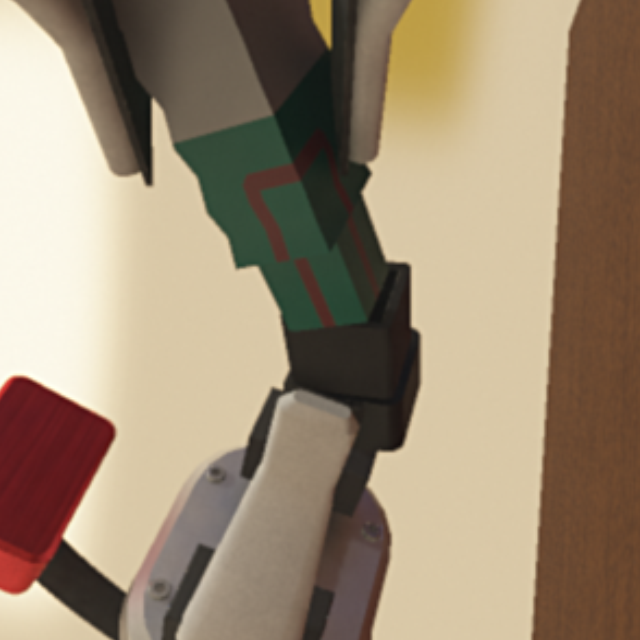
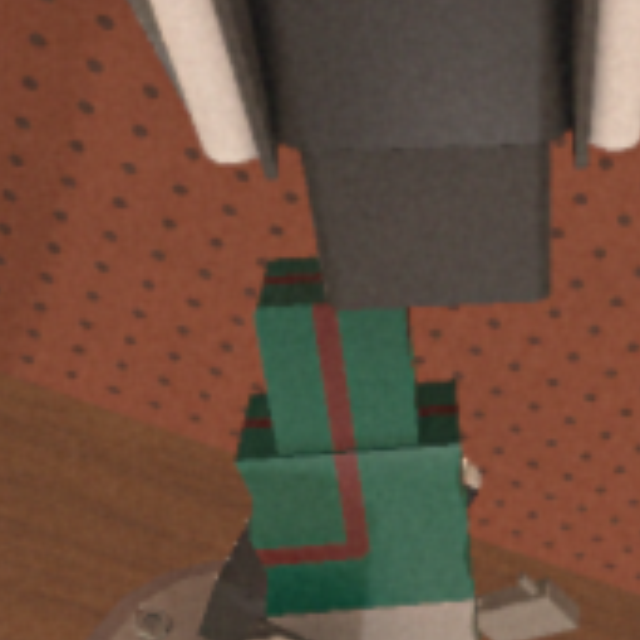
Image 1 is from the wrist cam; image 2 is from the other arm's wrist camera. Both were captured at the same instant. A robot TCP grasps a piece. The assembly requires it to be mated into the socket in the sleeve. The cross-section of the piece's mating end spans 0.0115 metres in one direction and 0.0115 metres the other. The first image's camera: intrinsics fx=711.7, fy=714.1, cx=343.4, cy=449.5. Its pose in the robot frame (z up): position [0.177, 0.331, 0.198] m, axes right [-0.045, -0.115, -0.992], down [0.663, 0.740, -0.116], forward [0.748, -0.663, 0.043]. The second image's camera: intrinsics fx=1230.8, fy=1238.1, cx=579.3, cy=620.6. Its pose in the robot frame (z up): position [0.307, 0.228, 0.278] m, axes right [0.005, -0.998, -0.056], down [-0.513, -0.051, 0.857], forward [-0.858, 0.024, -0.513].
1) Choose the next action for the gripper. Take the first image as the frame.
Tilt the piece's rear end 15 deg to the right and 6 deg nearer to the camera, pivoting on its leading end. Shift the piece 1 mm to the right and 9 mm further from the camera. Then slide it straight in.
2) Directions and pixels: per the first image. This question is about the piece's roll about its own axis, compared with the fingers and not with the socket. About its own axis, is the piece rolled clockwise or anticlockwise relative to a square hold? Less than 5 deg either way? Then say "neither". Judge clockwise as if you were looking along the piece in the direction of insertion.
clockwise
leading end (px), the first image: (340, 301)
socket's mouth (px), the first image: (347, 290)
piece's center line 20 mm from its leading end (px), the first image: (282, 161)
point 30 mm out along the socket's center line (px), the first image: (327, 76)
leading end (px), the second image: (331, 278)
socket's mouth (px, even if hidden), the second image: (438, 238)
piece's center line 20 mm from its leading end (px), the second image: (362, 495)
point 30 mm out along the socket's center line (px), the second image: (462, 508)
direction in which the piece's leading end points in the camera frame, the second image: [-0.02, -0.81, -0.58]
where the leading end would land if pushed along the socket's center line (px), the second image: (322, 229)
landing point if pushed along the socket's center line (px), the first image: (343, 328)
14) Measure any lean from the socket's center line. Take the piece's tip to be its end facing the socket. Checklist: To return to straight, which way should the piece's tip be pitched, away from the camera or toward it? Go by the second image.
The tip should be pitched 16° toward the camera.
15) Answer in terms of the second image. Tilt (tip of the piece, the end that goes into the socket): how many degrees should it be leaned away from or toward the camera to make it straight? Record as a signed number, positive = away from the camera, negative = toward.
-16°
